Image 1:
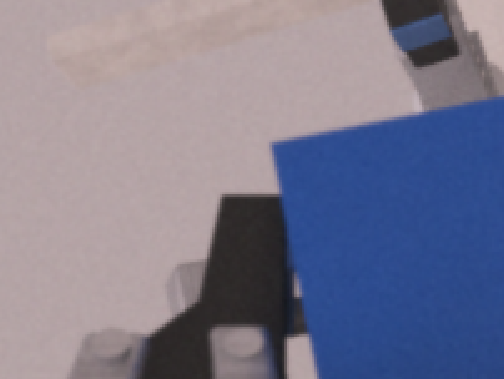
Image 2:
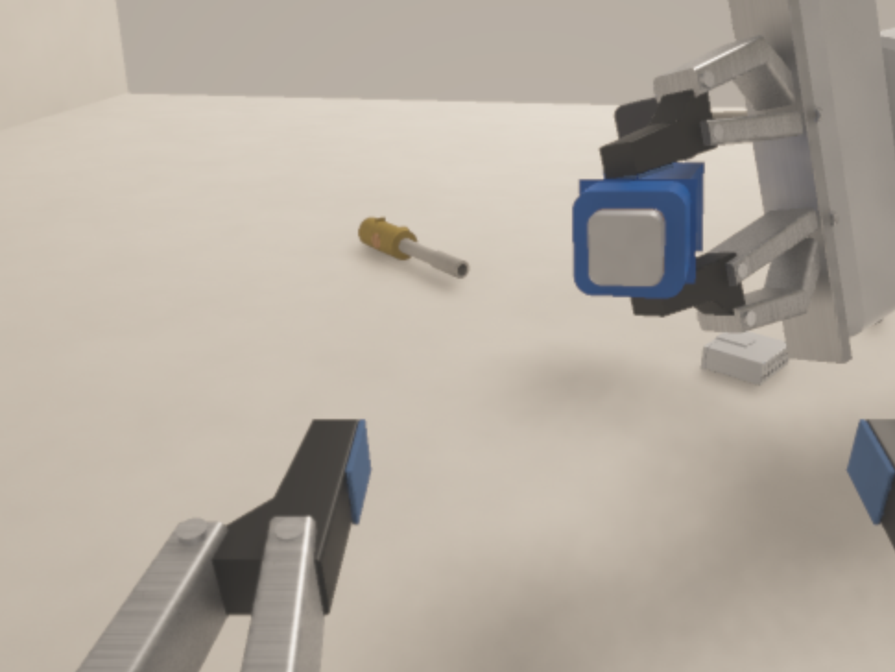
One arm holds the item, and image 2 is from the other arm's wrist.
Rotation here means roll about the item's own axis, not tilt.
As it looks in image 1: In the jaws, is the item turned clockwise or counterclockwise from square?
counterclockwise
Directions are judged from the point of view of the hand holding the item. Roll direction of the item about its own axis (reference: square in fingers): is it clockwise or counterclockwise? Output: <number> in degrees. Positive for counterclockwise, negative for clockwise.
11
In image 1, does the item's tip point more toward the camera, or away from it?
away
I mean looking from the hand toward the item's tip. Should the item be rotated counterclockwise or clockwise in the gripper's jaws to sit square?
clockwise
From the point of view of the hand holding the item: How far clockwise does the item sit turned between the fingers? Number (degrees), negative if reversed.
-11
